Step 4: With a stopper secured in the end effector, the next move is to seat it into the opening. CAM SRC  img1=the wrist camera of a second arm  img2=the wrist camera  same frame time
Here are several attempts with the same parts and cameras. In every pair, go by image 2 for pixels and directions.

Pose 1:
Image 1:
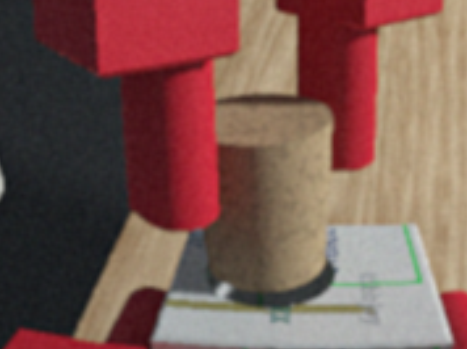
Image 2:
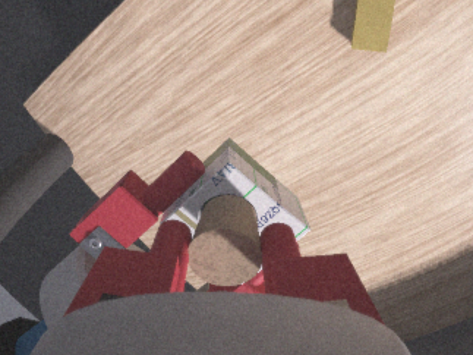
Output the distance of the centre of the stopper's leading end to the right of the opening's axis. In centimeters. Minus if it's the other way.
+0.06

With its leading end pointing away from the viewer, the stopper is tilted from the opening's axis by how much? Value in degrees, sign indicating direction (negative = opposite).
0

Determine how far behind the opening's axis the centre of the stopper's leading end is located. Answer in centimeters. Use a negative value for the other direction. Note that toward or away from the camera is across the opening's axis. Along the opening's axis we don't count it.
-0.18
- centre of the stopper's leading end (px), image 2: [229, 218]

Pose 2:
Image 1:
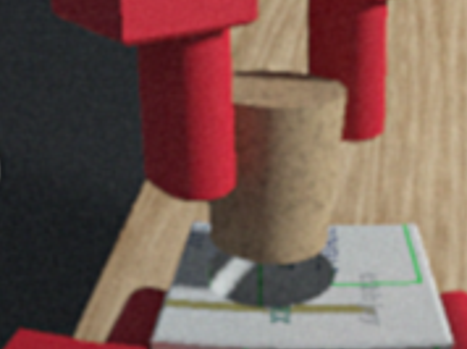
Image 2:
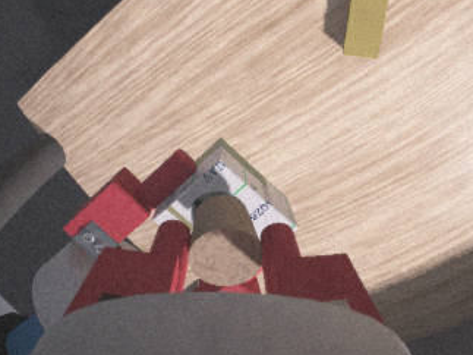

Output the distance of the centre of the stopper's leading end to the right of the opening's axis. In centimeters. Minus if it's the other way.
+0.18

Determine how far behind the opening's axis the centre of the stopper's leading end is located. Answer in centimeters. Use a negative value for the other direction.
-0.26
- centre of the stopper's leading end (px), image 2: [222, 218]

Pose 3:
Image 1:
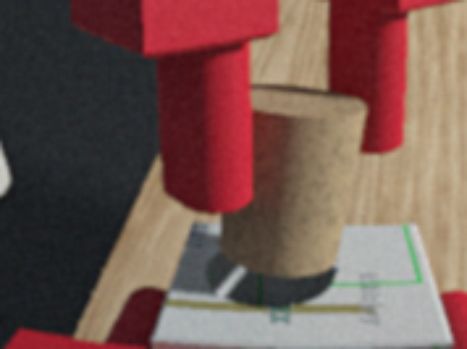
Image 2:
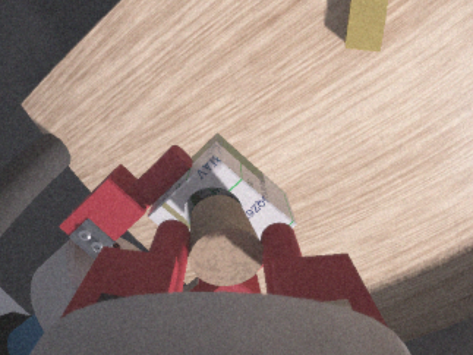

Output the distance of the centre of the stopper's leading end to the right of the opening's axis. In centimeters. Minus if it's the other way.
+0.19

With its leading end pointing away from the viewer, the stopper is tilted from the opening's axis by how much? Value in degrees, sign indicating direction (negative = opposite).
+1

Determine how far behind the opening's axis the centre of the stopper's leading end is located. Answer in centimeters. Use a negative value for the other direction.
+0.02
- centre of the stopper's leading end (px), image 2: [217, 218]

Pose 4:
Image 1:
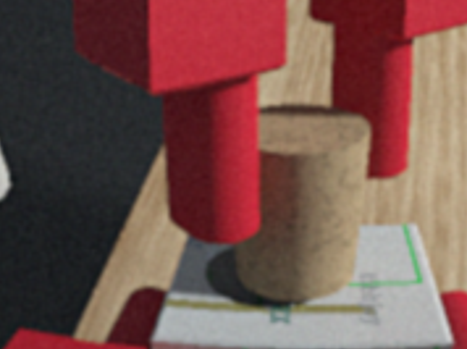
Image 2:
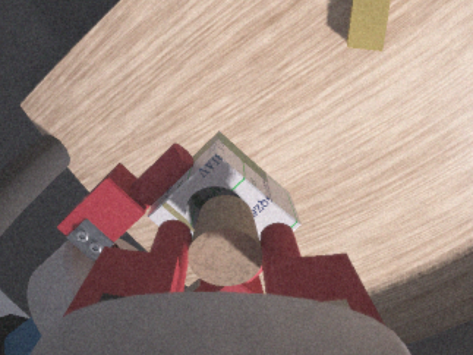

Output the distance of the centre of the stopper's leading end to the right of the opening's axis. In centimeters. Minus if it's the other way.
+0.45

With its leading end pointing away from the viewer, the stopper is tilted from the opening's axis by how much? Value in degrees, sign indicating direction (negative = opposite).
0

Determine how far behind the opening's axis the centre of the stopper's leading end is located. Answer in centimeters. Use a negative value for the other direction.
+0.25
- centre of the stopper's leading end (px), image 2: [226, 218]

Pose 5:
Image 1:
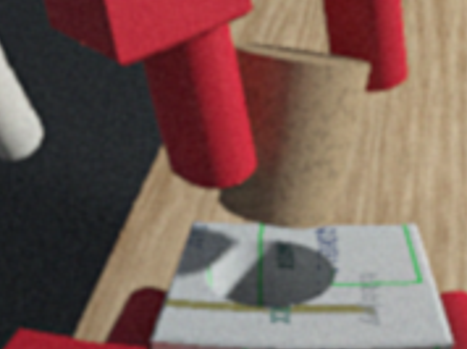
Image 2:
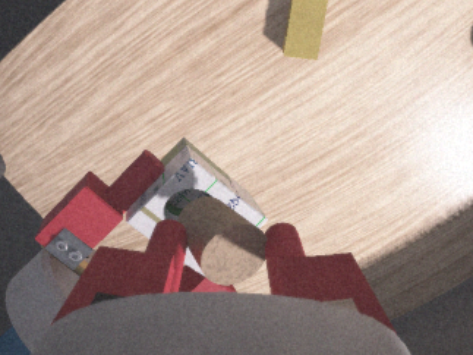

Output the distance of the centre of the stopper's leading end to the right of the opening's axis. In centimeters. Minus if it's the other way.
+0.44

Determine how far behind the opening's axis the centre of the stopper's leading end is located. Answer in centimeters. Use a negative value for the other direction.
-0.16
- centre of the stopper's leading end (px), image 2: [203, 220]
